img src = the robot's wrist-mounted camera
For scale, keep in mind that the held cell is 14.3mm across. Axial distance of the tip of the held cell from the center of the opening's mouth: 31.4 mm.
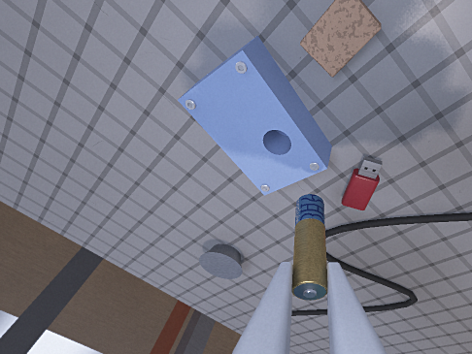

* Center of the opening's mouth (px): (277, 142)
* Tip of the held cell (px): (310, 203)
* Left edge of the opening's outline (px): (263, 137)
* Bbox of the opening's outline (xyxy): [262, 129, 291, 154]
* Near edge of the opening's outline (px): (280, 130)
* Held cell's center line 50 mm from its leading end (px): (309, 292)
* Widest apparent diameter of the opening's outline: 29 px
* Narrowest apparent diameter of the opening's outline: 24 px
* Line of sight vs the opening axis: 36 degrees
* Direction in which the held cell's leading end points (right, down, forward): [0.01, -0.69, 0.73]
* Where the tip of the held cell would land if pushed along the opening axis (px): (318, 167)
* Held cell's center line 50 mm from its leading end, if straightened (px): (289, 289)

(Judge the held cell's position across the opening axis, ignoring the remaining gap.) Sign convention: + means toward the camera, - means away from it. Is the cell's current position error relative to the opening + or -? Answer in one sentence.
The error is -.

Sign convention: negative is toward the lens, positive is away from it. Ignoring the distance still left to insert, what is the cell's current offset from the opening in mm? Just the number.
6.7

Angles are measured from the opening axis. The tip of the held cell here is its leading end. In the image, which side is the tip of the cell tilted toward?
Left

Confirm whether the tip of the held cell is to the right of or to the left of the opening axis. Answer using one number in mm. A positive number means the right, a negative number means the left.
27.3

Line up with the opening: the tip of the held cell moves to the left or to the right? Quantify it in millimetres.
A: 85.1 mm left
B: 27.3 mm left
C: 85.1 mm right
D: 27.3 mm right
B
